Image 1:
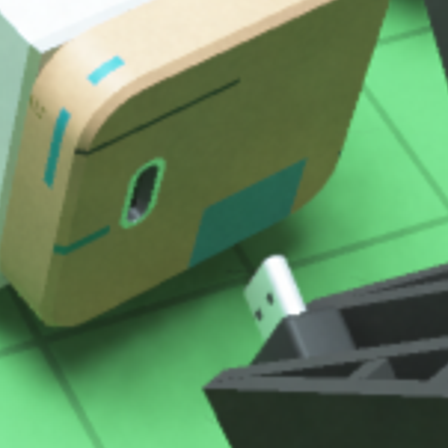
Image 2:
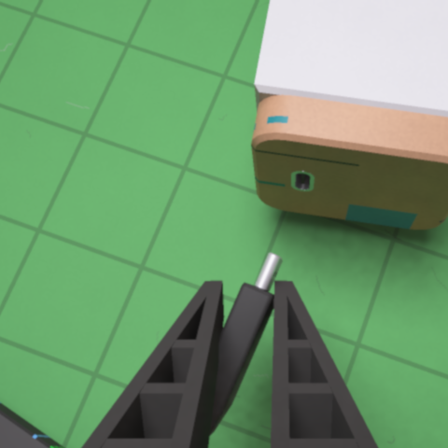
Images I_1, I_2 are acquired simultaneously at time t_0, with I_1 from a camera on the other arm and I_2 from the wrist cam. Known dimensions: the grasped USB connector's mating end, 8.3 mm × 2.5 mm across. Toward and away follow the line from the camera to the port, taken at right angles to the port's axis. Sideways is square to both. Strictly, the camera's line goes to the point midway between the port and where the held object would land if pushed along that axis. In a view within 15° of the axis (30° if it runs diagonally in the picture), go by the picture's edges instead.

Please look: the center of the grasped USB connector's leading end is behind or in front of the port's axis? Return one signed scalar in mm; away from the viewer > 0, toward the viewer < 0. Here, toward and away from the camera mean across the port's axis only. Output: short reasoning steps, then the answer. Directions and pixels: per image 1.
Image 1: leading end at (263, 274), port at (142, 193)
Image 2: leading end at (276, 255), port at (302, 181)
Let g be the gap along the axis, d the offset away from image 1's camera, and s the offset to the right in image 1
s ≈ 3.6 mm
In image 1 it looks 13.9 mm out along the axis: 0.9 g + 0.43 d = 13.9
In image 2 it looks -2.7 mm across the axis (right is positive): 0.59 d + 0.81 s = -2.7
Solving: g = 20.0 mm, d = -9.5 mm
So: -9.5

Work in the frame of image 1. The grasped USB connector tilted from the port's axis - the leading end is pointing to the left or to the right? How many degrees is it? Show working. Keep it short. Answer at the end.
Leading end at (263, 274)
10 mm back along its center line: (301, 365)
If it were straight, that would be at (329, 345)
The difference has a component of 34.1 px to the left
At about 10.3 px/mm, that's 34.1 / 10.3 = 3.3 mm
Its tail end leans asin(3.3 / 10) = 19° that way, so its leading end points to the right
So: right, 19°
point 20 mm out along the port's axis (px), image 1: (262, 325)
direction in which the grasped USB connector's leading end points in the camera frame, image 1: [-0.30, -0.80, 0.52]
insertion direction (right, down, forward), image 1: [-0.57, -0.59, 0.57]
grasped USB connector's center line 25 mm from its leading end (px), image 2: (224, 376)
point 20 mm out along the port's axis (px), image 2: (288, 271)
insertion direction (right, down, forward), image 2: [0.16, -0.95, 0.26]
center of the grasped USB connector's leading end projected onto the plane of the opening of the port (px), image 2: (292, 160)
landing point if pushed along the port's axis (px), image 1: (140, 140)

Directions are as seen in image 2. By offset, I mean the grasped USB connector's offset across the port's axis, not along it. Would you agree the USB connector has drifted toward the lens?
Yes

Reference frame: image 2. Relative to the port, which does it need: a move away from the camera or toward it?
away

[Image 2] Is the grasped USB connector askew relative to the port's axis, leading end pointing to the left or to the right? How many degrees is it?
right, 14°

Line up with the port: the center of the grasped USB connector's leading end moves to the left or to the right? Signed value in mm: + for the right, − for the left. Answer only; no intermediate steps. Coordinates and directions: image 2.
+2.8

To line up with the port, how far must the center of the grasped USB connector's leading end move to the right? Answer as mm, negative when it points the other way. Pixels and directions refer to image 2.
+2.8
